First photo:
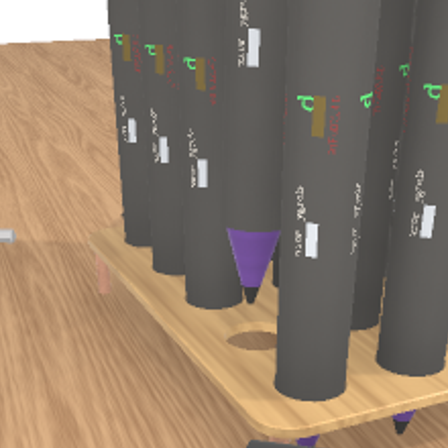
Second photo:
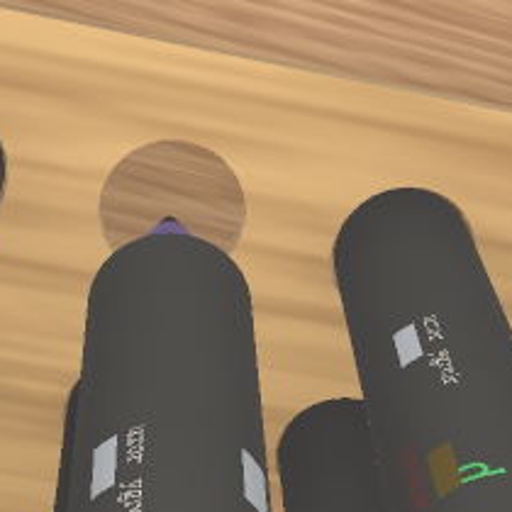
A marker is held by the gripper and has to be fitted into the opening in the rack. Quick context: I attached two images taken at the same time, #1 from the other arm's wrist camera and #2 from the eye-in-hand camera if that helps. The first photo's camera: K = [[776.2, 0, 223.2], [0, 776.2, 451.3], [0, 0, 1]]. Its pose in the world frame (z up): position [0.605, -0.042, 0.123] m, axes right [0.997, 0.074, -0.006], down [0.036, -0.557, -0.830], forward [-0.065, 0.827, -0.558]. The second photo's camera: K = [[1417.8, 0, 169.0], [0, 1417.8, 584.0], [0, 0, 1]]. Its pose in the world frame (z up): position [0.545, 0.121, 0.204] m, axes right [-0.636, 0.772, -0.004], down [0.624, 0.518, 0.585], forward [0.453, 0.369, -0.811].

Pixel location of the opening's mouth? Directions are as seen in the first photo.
(257, 335)

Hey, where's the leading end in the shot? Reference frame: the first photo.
(250, 303)

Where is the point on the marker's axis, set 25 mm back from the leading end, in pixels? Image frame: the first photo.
(254, 214)

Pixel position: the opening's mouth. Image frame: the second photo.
(172, 212)

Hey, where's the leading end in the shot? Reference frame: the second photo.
(169, 223)

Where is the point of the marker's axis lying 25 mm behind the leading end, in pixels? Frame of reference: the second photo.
(169, 318)

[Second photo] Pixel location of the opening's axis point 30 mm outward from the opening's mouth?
(171, 310)

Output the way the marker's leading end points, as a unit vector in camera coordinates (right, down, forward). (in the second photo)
[0.00, -0.62, 0.78]

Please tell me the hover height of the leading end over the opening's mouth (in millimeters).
10.9

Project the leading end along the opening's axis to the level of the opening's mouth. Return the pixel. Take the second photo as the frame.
(169, 191)

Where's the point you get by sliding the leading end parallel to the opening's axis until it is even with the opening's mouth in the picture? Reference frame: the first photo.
(249, 338)

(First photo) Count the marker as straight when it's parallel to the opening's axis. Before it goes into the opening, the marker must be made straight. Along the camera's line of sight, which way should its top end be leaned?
Toward the camera

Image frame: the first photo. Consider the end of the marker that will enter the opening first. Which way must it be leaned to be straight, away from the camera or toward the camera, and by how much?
Away from the camera, 2°

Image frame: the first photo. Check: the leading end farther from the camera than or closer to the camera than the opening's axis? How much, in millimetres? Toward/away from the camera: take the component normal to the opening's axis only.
2.0 mm closer

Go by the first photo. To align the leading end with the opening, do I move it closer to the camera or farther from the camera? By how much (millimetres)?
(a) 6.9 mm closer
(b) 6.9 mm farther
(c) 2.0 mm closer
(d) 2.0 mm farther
d

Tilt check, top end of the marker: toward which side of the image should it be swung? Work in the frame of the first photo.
Left

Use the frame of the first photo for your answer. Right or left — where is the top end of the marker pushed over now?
It is pushed over to the right.
